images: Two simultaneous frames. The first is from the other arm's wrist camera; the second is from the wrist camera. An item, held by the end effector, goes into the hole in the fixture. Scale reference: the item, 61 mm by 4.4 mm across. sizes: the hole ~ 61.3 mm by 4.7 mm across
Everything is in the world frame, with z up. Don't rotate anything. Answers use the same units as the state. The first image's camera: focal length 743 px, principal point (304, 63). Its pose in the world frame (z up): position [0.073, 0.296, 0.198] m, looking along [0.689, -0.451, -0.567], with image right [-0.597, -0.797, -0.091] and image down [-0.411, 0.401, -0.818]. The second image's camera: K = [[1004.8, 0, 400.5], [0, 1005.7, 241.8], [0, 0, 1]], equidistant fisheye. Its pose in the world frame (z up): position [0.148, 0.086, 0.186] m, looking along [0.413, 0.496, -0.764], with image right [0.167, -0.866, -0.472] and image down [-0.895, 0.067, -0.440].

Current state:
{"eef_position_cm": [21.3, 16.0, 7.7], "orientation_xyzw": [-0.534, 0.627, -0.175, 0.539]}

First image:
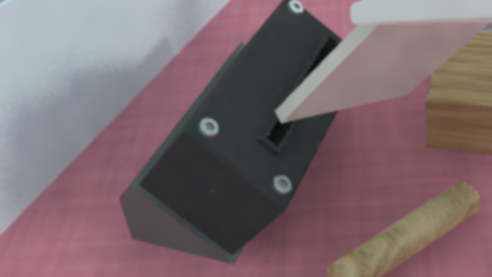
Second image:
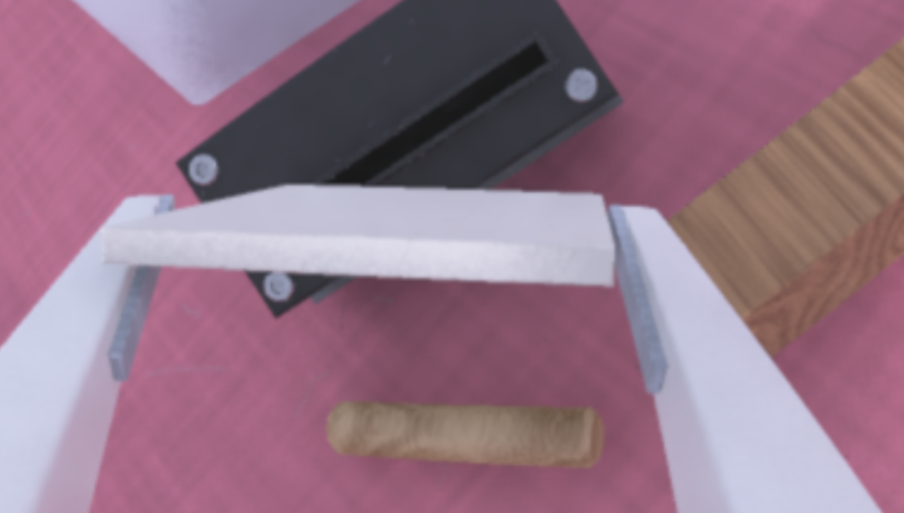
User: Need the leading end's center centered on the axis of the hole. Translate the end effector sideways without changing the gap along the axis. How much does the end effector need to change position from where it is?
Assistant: [1.0, 0.4, 0.9]

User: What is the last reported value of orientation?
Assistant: [-0.534, 0.627, -0.175, 0.539]
